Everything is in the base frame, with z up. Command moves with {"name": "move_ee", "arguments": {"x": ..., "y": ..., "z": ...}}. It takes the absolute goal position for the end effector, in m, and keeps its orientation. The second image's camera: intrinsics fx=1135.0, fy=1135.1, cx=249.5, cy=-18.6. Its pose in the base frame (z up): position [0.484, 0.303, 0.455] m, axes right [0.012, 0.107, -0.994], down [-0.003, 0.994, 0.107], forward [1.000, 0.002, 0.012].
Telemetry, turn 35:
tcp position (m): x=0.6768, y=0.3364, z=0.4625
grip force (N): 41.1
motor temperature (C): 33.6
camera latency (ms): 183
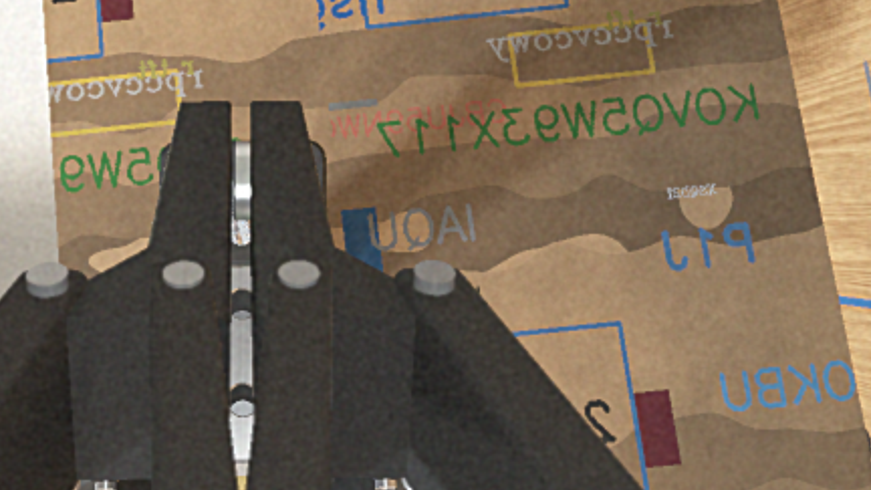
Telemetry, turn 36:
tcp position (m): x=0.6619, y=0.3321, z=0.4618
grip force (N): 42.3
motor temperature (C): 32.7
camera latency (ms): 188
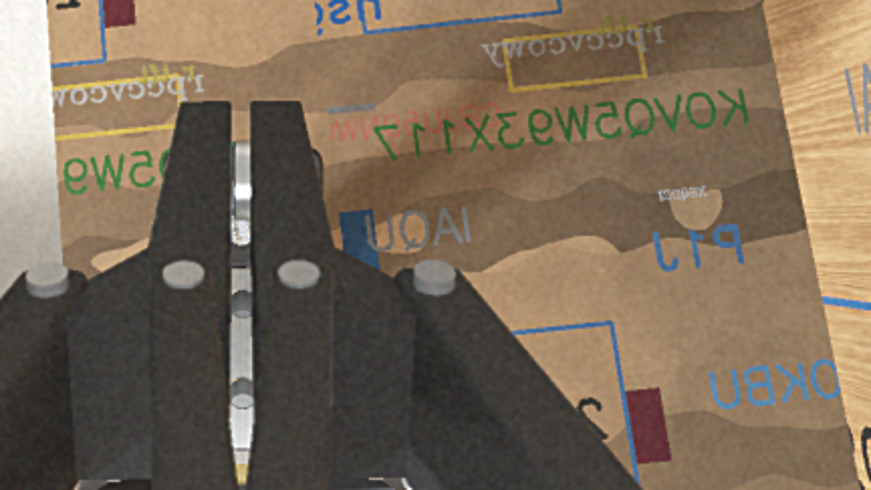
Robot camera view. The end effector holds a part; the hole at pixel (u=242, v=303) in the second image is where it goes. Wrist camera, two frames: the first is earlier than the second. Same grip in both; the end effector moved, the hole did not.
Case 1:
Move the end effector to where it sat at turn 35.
{"name": "move_ee", "arguments": {"x": 0.6768, "y": 0.3364, "z": 0.4625}}

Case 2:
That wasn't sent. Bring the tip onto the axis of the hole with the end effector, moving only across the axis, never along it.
{"name": "move_ee", "arguments": {"x": 0.6597, "y": 0.3358, "z": 0.4620}}
